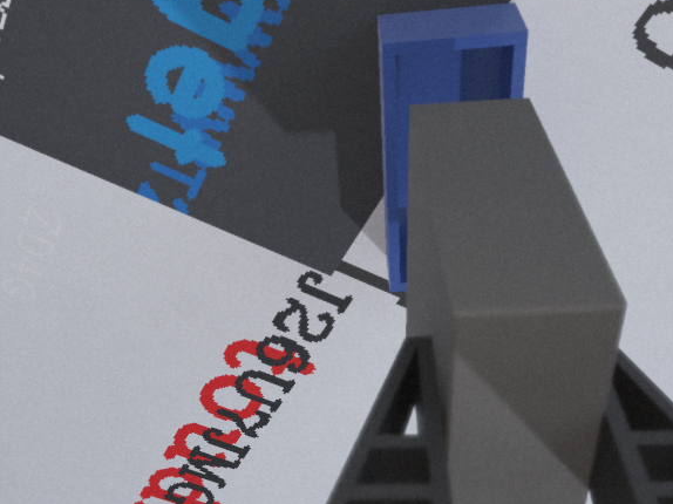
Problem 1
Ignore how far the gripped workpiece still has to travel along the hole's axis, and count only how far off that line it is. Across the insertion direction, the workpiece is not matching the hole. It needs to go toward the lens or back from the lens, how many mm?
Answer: Toward the lens, 2 mm.
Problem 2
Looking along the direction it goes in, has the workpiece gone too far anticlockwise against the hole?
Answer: No
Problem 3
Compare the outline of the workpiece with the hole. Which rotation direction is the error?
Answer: Clockwise
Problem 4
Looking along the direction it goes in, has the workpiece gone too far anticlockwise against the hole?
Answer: No
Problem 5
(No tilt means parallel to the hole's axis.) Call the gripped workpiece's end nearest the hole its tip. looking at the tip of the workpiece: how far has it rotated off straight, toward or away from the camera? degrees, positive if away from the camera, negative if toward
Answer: +3°
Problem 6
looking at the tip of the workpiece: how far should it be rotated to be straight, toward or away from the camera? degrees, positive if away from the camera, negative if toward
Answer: -3°
